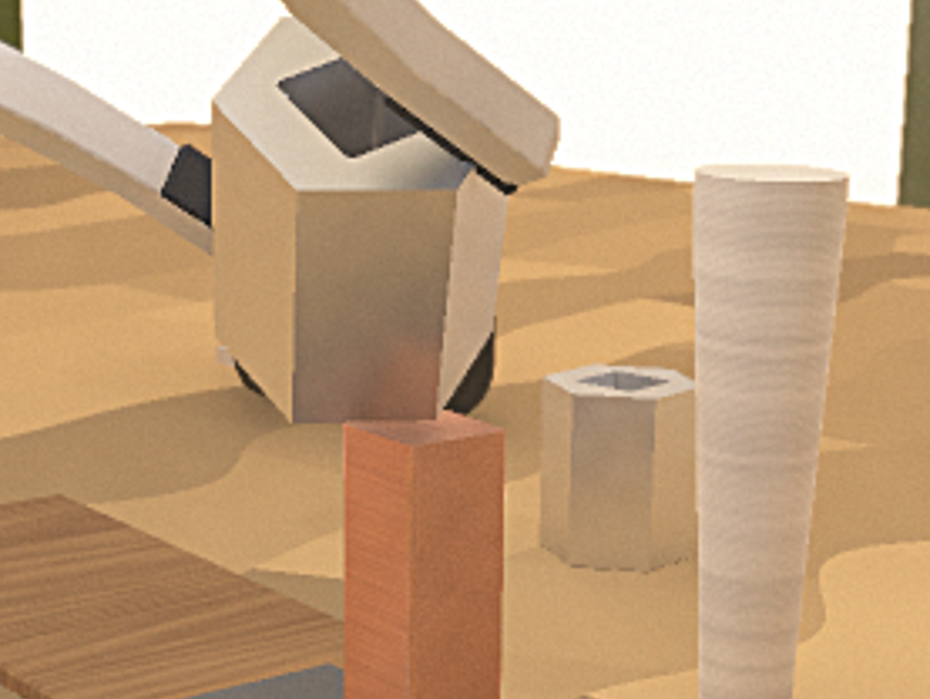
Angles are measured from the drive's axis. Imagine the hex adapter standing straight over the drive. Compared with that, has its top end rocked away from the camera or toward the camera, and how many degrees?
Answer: Toward the camera, 34 degrees.
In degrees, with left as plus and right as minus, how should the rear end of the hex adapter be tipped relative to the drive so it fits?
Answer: +3°
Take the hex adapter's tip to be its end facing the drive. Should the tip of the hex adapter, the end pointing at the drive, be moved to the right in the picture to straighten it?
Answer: Yes
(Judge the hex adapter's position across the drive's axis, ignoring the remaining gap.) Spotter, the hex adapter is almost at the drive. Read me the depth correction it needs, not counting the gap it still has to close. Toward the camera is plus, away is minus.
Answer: +11 mm
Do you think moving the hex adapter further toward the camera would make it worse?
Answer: No
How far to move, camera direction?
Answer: 11 mm toward the camera.
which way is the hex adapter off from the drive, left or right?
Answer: left
